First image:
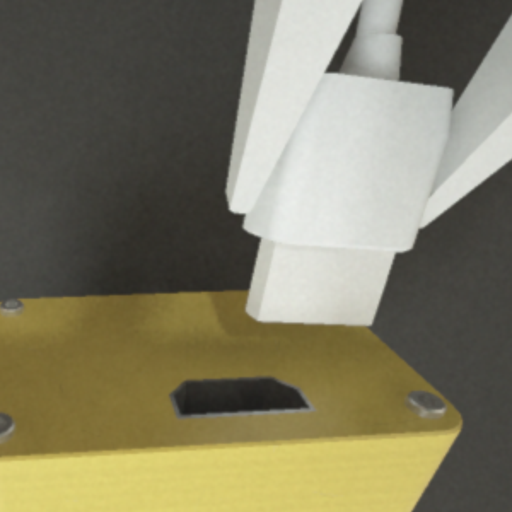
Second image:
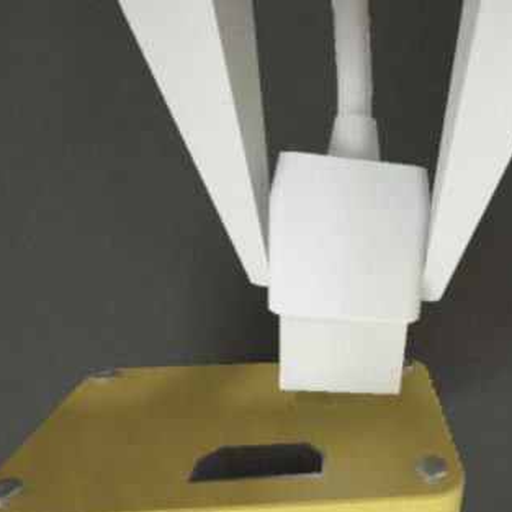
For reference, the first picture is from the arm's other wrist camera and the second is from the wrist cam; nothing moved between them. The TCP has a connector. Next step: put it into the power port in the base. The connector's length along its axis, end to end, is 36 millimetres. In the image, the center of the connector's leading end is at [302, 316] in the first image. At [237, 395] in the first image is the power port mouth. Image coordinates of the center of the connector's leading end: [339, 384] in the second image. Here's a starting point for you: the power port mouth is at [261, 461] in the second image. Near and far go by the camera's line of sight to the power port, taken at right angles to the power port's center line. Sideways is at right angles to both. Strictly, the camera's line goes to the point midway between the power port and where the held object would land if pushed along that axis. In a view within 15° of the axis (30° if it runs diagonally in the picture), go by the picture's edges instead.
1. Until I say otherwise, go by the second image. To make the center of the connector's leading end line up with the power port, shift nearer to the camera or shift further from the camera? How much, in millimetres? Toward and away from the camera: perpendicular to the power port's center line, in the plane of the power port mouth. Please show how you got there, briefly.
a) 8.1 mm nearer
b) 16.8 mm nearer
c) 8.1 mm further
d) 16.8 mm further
The second image: tip at [339, 384], power port at [261, 461]
The first image: tip at [302, 316], power port at [237, 395]
Let g be the gap along the axis, d the offset away from the second image's camera, and s the offset to the right in the second image
s ≈ 14.9 mm
In the second image it looks 10.6 mm out along the axis: 0.77 g + 0.63 d - 0.08 s = 10.6
In the first image it looks 7.5 mm across the axis (right is positive): -0.58 d + 0.82 s = 7.5
Solving: g = 8.7 mm, d = 8.1 mm
=> a
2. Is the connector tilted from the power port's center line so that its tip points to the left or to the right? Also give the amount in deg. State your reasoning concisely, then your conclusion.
Tip at [339, 384]
30 mm back along its center line: [350, 206]
If it were straight, that would be at [330, 208]
The difference has a component of 24.9 px to the right
At about 6.55 px/mm, that's 24.9 / 6.55 = 3.8 mm
Its back end leans asin(3.8 / 30) = 7° that way, so its tip points to the left
=> Left, 7°
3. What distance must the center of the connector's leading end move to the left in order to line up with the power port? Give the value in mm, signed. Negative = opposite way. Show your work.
Tip at [339, 384], power port at [261, 461]
Gap along the axis ≈ 8.6 mm
Pushed straight in, it lands at [341, 423]
Its miss has a component of 83.5 px to the right
Scale that way ≈ 5.59 px/mm
Offset = 83.5 / 5.59 = 14.9 mm
=> 14.9
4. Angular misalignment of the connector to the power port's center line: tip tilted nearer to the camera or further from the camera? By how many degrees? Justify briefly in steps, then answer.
If it were straight, the connector would be seen about 59° from end-on
It's seen about 70° from end-on
Its back end leans 70 - 59 = 11° further from the camera, so its tip points nearer to the camera
=> Nearer, 11°
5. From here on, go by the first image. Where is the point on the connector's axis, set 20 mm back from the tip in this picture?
[334, 198]
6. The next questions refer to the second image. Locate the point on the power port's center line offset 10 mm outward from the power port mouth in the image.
[252, 413]
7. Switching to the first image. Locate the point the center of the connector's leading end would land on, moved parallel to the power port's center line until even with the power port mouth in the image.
[290, 356]
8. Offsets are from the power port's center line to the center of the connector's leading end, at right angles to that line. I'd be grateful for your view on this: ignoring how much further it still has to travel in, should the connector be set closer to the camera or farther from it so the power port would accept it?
closer
